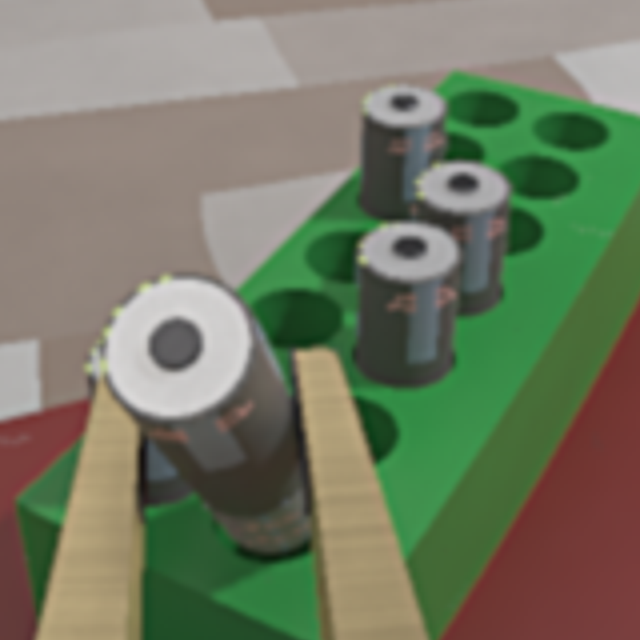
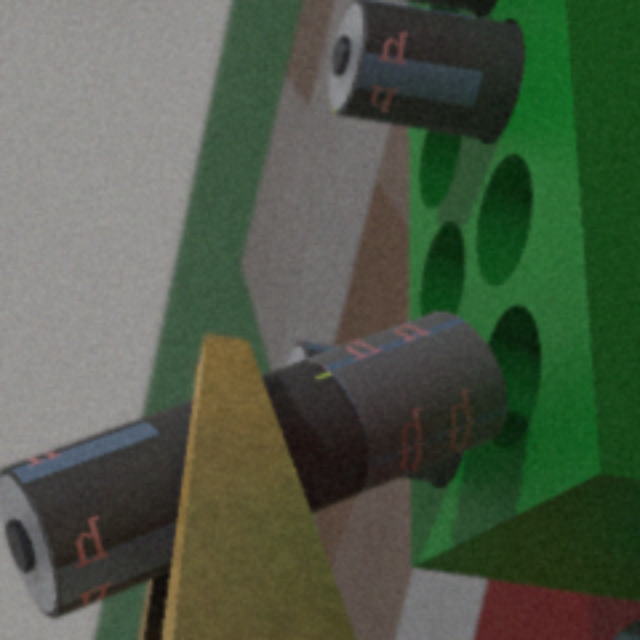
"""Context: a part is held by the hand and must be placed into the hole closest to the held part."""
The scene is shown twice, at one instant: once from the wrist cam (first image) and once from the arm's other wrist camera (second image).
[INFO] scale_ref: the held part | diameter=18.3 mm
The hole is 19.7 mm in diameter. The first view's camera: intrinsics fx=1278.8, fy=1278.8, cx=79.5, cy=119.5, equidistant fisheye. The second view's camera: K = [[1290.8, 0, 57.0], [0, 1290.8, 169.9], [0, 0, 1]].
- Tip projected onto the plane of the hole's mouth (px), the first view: [273, 527]
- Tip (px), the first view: [273, 496]
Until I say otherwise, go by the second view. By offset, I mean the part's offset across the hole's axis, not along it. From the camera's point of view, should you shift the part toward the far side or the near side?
The far side
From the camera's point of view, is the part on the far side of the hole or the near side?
The near side
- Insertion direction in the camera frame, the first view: [0.10, 0.87, 0.48]
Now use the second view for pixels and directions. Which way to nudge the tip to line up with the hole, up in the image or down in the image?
Up
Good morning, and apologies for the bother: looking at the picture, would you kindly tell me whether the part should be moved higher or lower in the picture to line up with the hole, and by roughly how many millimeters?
Higher, by 1.1 mm
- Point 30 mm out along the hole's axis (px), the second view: [295, 342]
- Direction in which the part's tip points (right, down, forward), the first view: [0.30, 0.52, 0.80]
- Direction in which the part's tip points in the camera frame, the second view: [0.90, -0.25, 0.36]
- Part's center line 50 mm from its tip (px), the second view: [137, 500]
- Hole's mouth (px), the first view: [272, 518]
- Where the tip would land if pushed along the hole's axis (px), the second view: [513, 384]
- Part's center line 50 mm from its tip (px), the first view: [205, 391]
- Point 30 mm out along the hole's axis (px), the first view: [271, 380]
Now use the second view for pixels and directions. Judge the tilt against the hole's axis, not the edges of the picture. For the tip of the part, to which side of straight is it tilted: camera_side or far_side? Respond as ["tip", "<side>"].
["tip", "far_side"]
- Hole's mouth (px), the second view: [509, 375]
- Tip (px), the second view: [461, 376]
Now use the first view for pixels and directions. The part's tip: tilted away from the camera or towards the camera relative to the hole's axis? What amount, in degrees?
Away, 29 degrees
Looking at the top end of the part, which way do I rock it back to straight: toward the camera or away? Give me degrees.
Away from the camera, 29°
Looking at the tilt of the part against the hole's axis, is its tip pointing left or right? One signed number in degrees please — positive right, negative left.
9
